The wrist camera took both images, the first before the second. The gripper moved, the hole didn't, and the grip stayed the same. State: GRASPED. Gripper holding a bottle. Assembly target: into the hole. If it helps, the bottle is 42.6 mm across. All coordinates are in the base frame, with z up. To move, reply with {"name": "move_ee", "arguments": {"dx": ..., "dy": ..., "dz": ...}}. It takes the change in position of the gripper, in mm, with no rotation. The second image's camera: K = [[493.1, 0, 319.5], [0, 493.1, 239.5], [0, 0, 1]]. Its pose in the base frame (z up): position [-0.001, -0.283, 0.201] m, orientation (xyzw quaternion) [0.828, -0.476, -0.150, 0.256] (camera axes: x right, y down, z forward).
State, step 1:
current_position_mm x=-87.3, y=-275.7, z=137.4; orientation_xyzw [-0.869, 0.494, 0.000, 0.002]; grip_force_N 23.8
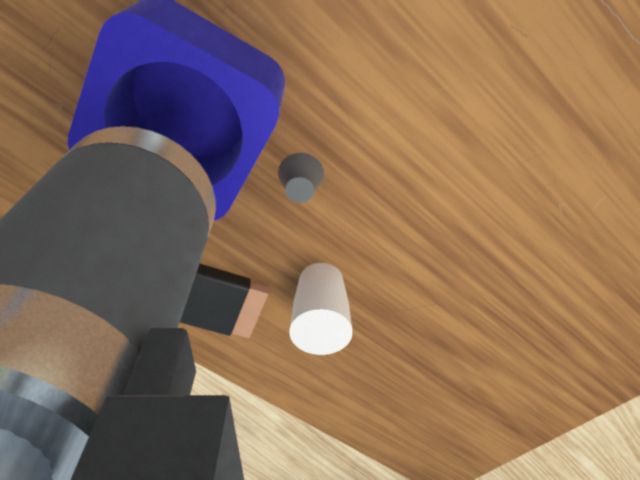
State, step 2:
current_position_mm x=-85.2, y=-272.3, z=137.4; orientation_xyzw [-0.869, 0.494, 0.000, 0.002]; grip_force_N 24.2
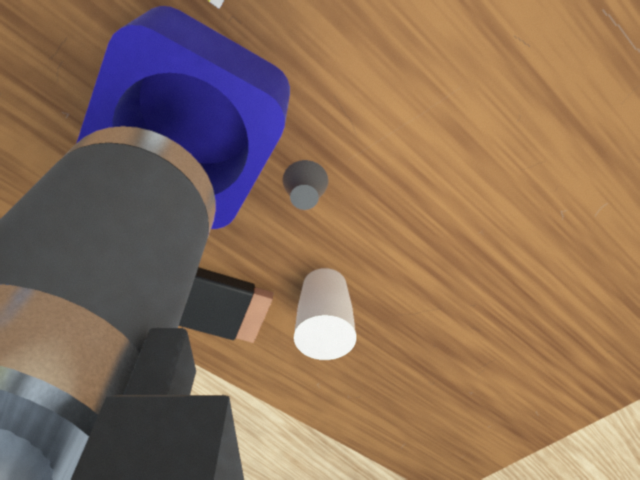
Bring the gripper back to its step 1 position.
{"name": "move_ee", "arguments": {"dx": -2.1, "dy": -3.4, "dz": 0.0}}
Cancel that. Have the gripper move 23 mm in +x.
{"name": "move_ee", "arguments": {"dx": 23.0, "dy": 0.0, "dz": 0.0}}
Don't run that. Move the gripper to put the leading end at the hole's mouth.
{"name": "move_ee", "arguments": {"dx": -1.0, "dy": -1.6, "dz": -42.5}}
